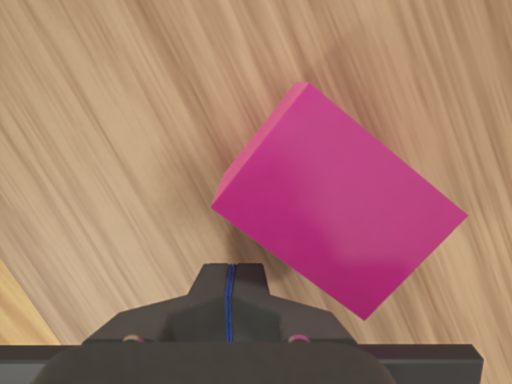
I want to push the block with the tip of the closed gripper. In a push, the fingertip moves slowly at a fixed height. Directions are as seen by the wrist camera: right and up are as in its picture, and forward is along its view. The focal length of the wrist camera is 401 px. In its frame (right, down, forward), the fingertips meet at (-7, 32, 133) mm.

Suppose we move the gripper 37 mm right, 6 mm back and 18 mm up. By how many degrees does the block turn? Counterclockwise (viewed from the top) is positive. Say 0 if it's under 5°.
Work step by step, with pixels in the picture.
The push goes from (233, 289) to (348, 236).
In the picture, it goes mostly right.
The center of mass is at (327, 191). Projected to the push's height, it's at (323, 185).
The push's line passes below the center of mass.
Pushing right, below the center of mass, turns it counterclockwise.
Answer: 39
